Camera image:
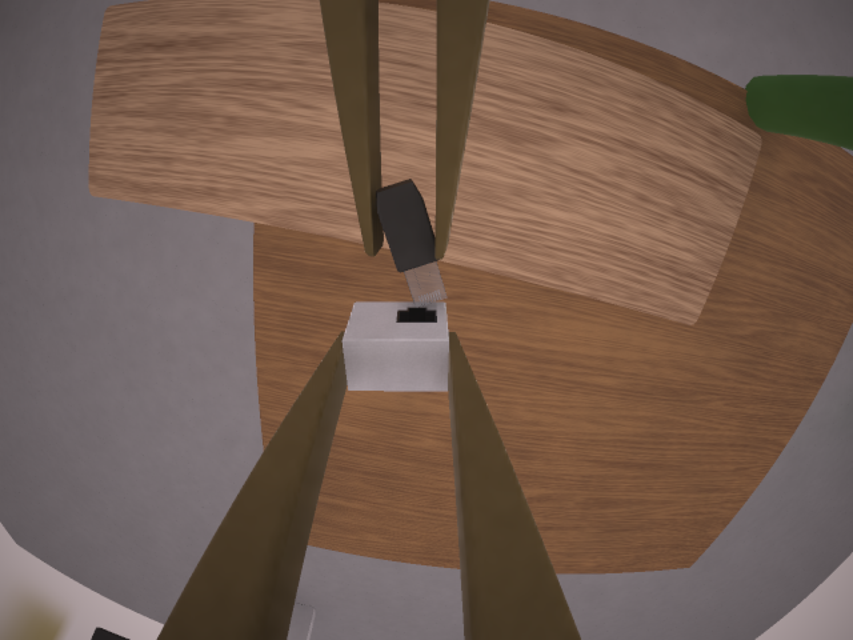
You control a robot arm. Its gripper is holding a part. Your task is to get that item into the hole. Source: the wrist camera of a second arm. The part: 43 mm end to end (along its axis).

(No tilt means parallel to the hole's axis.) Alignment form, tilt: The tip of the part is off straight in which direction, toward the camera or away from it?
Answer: The tip is off straight by 3° toward the camera.
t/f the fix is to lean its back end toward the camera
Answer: true
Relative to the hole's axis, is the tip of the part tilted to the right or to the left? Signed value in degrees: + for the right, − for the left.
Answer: 16
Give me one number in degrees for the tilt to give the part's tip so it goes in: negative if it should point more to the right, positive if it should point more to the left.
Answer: +16°
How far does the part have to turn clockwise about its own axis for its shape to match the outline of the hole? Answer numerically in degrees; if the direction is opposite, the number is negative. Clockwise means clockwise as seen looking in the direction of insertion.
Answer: 7
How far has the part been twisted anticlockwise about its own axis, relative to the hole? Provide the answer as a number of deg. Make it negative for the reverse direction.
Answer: 7
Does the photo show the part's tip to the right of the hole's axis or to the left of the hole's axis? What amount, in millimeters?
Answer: 4.9 mm right
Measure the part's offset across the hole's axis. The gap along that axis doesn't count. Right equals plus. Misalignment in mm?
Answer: 4.9 mm
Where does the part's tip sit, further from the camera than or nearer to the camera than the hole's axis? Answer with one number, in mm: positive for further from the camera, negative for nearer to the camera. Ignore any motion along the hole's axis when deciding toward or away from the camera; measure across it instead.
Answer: 6.3
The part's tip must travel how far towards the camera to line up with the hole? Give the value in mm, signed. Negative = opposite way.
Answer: 6.3
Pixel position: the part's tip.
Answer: [430, 299]
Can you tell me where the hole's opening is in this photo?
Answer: [416, 316]
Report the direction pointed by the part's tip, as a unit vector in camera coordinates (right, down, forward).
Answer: [0.28, 0.86, 0.43]
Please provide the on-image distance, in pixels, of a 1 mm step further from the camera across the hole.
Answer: 1.4
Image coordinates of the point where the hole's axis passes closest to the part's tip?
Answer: [416, 307]
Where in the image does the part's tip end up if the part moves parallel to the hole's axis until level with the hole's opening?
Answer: [430, 307]
